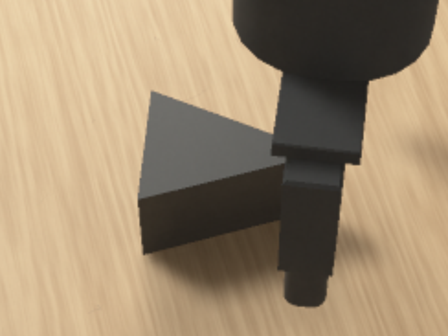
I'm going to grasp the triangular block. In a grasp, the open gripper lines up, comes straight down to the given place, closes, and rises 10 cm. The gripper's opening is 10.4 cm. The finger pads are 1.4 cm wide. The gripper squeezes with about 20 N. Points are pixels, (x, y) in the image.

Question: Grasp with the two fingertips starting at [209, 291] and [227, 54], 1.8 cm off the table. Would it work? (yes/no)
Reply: yes
